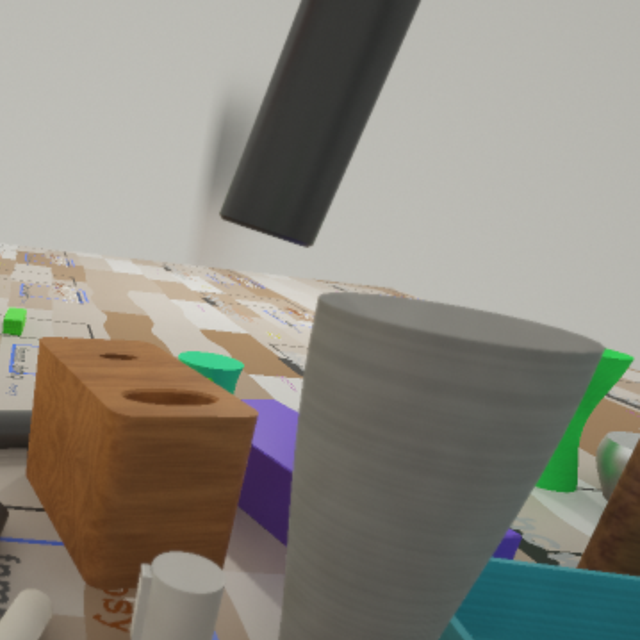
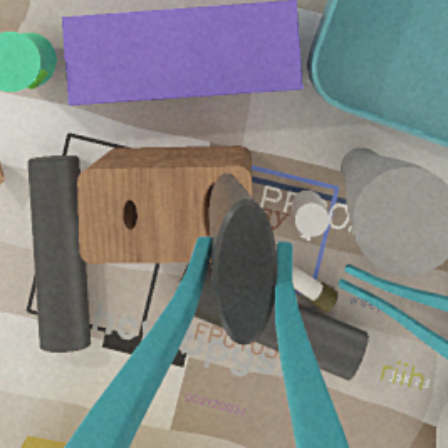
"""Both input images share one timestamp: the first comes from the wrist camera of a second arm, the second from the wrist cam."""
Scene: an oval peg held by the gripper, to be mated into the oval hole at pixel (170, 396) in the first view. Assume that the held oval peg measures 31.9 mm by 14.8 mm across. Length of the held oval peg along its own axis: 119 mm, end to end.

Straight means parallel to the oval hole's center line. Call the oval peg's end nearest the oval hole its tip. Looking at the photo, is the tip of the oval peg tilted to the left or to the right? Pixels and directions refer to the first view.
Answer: To the left.
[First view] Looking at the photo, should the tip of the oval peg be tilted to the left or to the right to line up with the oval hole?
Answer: To the right.
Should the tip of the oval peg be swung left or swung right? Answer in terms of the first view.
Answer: It should be swung right.
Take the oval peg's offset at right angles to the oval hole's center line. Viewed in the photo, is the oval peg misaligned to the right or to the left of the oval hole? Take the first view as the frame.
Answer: Right
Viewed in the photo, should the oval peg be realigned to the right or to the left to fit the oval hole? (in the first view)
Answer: Left
